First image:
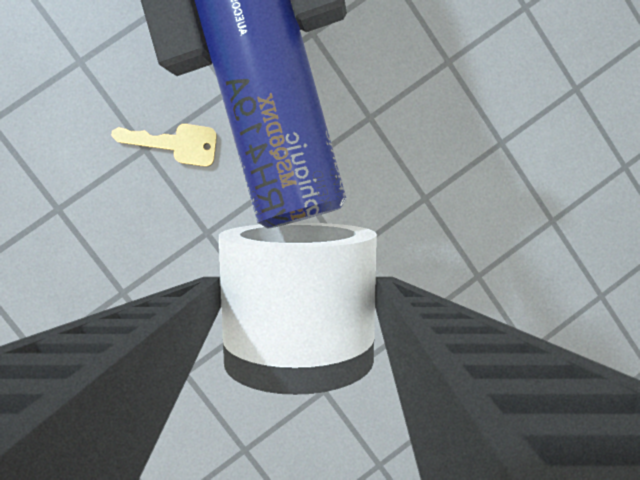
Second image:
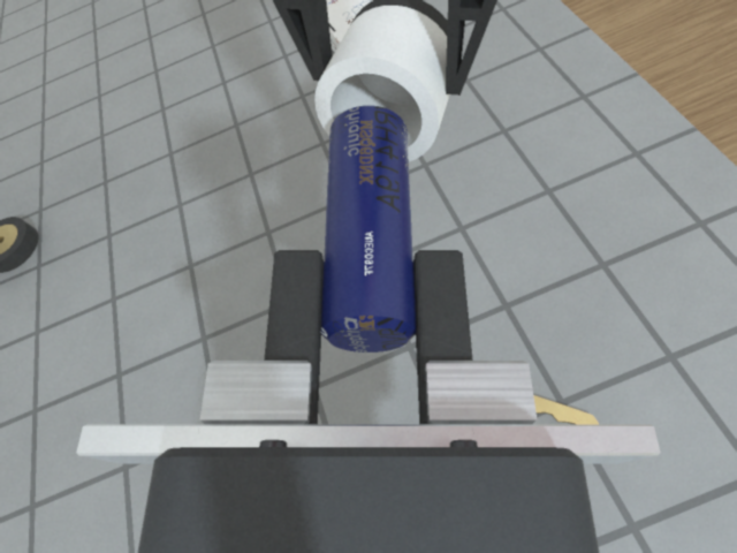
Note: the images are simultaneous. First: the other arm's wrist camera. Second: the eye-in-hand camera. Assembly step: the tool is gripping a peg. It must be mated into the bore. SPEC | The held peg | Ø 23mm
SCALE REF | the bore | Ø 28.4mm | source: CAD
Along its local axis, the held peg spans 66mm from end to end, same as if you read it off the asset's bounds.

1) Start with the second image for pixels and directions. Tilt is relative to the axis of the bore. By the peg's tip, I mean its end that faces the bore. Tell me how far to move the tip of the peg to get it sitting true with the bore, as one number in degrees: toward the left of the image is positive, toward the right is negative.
-17.6°

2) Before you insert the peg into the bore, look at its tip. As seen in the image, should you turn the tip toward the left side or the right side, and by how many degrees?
The right side, 17.6 degrees

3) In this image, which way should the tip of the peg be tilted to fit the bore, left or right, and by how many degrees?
Right, 17.6 degrees

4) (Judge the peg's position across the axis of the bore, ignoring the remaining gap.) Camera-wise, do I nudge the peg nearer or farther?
nearer
